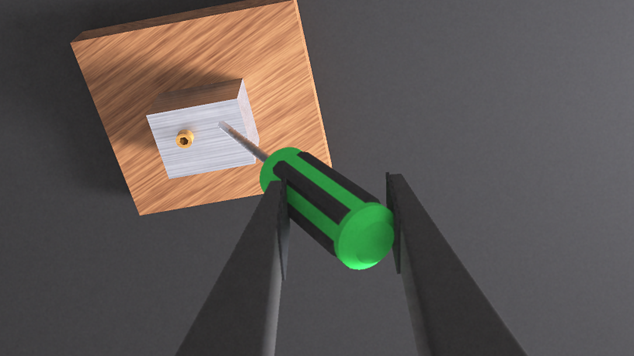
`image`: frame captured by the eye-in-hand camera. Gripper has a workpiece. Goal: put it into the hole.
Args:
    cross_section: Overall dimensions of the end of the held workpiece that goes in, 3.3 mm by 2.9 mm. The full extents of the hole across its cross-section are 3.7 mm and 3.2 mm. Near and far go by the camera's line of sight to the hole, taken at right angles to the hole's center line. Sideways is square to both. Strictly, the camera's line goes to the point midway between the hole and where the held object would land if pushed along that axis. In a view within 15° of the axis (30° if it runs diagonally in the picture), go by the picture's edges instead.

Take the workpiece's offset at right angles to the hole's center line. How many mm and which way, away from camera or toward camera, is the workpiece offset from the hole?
15.0 mm toward the camera.

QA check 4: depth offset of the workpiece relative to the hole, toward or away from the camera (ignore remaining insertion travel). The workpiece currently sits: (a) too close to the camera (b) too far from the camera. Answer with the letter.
a

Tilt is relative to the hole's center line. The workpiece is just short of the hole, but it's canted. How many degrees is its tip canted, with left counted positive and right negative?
+24.7°

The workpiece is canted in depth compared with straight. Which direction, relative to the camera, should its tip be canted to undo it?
Toward the camera

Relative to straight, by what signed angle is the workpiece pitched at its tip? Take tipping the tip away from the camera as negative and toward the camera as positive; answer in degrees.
-16.8°

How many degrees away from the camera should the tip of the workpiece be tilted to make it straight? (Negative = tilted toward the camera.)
-16.8°

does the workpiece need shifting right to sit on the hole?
no

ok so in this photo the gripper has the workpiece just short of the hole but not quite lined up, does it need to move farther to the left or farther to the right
farther to the left

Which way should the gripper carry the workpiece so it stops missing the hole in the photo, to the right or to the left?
It should carry it to the left.
